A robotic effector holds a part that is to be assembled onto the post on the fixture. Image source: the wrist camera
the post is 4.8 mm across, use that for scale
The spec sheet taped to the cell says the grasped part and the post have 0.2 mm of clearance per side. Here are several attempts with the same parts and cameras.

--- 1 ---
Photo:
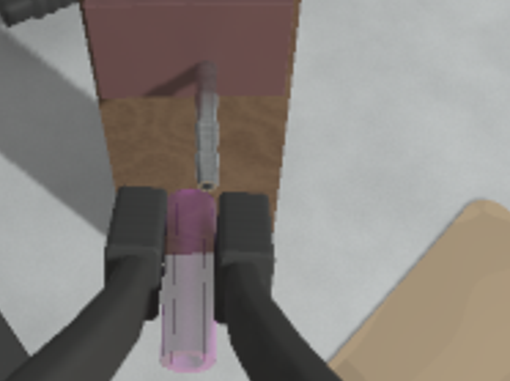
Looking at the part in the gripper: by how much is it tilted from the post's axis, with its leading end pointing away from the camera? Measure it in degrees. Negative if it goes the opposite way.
6
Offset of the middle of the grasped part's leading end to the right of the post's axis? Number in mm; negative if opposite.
-3.1
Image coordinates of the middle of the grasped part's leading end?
(190,201)
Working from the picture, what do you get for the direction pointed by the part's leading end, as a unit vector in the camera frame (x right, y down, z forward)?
[0.02, -0.87, 0.48]
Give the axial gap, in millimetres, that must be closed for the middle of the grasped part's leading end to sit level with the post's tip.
5.6 mm

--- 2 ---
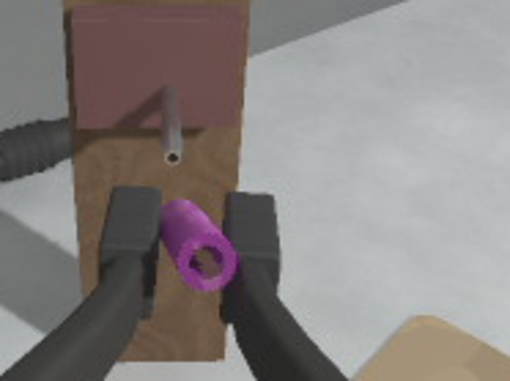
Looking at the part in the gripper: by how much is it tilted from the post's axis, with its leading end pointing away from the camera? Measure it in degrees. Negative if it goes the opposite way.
27
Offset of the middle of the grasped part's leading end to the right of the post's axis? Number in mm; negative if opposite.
0.5
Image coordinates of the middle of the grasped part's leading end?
(179,222)
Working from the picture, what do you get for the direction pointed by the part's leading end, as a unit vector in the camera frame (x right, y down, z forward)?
[-0.14, -0.28, 0.95]
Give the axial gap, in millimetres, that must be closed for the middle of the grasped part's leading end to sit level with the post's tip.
30.2 mm

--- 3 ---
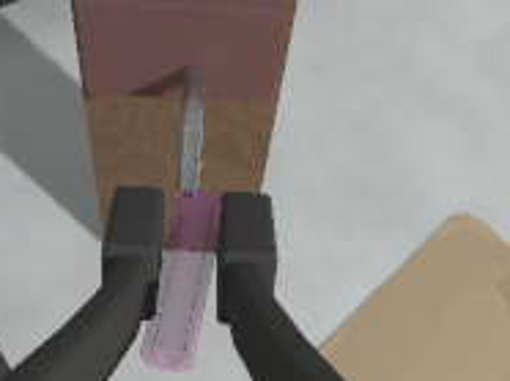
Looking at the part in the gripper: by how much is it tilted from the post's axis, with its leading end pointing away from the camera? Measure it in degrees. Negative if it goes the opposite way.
6
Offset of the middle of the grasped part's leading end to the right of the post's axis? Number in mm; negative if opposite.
2.7
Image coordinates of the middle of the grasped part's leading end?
(201,202)
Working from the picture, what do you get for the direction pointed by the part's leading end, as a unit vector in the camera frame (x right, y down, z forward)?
[0.19, -0.86, 0.47]
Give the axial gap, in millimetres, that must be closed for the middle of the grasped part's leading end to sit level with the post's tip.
3.2 mm

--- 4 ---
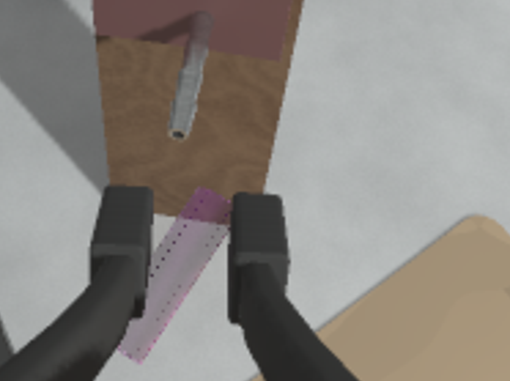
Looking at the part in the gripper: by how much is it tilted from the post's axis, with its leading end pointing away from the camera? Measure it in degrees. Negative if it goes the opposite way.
-13
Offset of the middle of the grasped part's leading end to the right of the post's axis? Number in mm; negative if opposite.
9.4
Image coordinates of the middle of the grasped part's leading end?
(218,201)
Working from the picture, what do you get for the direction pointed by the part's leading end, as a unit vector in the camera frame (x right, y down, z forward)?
[0.54, -0.83, 0.15]
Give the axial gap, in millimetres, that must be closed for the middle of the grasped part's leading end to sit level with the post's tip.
10.4 mm

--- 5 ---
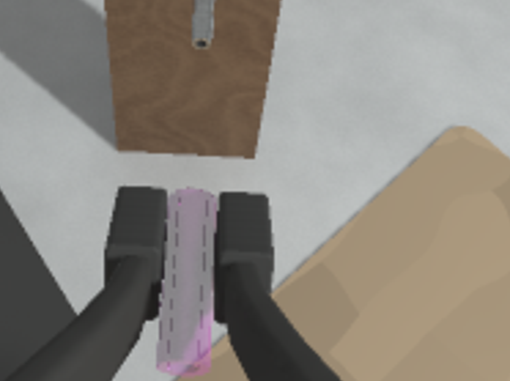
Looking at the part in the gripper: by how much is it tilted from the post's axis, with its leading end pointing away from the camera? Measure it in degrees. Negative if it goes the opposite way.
0
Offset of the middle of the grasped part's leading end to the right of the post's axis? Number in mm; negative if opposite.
0.0
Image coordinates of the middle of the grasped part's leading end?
(192,199)
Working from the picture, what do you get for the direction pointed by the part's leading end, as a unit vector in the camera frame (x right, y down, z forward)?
[0.05, -0.93, 0.37]
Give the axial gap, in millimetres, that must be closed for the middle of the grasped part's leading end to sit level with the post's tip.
36.0 mm

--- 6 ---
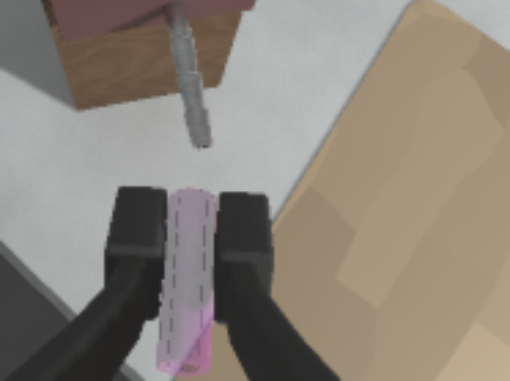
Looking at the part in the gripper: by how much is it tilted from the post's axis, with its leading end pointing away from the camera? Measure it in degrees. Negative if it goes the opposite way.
22
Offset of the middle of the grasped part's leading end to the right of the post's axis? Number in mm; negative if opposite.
-3.7
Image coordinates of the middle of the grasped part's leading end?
(192,199)
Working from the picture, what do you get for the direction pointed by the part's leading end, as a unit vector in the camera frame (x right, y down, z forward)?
[0.05, -0.93, 0.37]
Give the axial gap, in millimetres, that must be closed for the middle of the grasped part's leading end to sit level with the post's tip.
9.7 mm

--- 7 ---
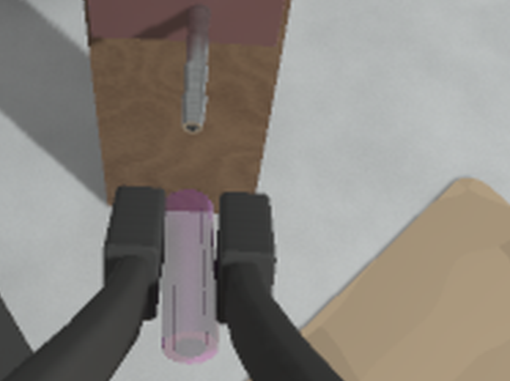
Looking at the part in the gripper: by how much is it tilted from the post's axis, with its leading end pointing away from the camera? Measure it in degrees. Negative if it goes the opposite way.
17
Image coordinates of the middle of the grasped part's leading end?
(187,205)
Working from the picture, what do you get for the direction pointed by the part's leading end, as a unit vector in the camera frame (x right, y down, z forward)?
[-0.01, -0.78, 0.63]
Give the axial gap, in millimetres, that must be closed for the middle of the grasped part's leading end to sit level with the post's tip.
14.2 mm

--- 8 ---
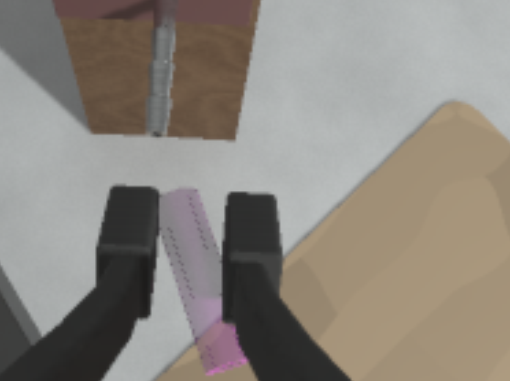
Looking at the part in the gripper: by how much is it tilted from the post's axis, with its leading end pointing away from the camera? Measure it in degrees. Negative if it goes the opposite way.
3
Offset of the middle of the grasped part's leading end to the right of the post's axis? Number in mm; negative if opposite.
4.0
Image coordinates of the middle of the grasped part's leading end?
(174,197)
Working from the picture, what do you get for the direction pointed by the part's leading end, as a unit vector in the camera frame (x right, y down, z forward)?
[-0.30, -0.93, 0.19]
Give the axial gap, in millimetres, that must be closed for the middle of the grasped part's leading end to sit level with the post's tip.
11.8 mm
